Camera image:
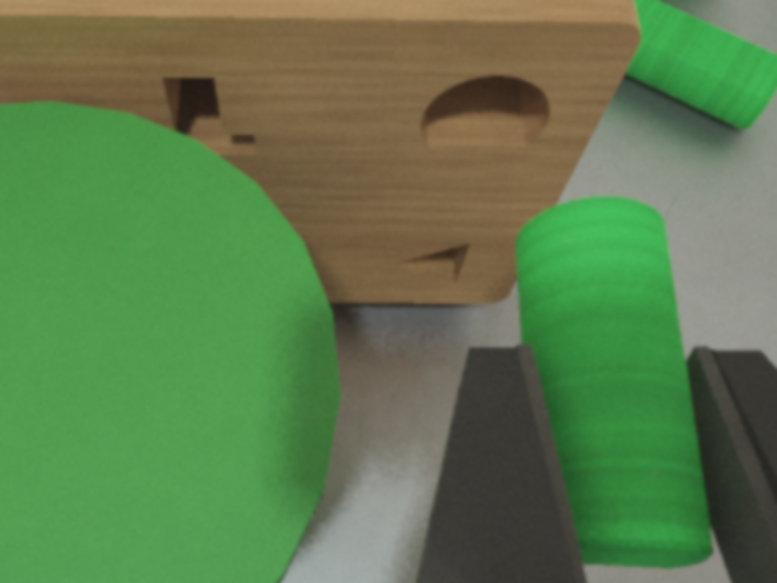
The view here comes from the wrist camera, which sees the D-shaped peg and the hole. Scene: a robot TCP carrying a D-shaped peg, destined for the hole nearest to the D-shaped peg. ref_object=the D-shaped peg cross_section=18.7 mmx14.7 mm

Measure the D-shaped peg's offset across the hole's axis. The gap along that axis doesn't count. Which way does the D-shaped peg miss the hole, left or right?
right
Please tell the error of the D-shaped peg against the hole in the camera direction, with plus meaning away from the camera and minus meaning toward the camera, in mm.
-2 mm
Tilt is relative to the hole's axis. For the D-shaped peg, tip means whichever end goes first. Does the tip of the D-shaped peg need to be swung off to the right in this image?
No.
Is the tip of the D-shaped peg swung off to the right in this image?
Yes.
